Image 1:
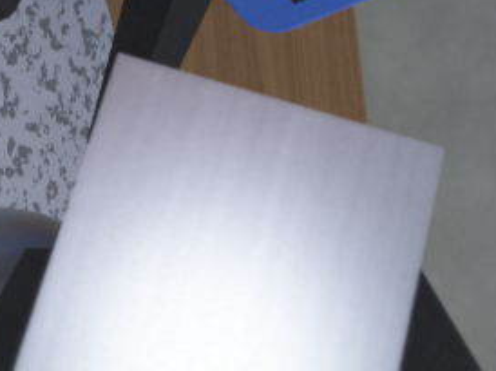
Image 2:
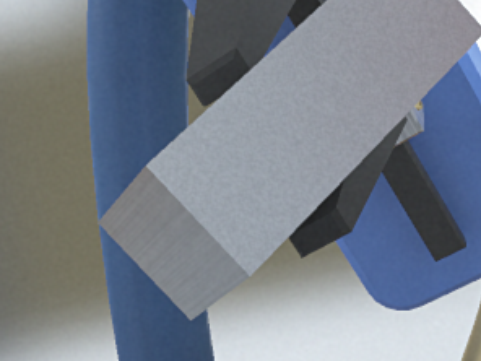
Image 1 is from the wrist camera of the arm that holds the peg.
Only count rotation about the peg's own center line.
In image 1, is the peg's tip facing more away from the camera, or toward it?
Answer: away
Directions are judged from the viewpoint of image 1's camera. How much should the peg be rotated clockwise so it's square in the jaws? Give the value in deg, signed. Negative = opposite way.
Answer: -16
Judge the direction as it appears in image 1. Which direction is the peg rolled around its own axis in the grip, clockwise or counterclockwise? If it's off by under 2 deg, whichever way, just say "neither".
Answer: clockwise
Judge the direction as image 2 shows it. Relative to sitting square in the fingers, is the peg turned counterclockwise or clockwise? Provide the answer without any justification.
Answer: counterclockwise
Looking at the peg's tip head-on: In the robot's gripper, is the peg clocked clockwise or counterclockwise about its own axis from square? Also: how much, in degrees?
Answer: counterclockwise, 16 deg
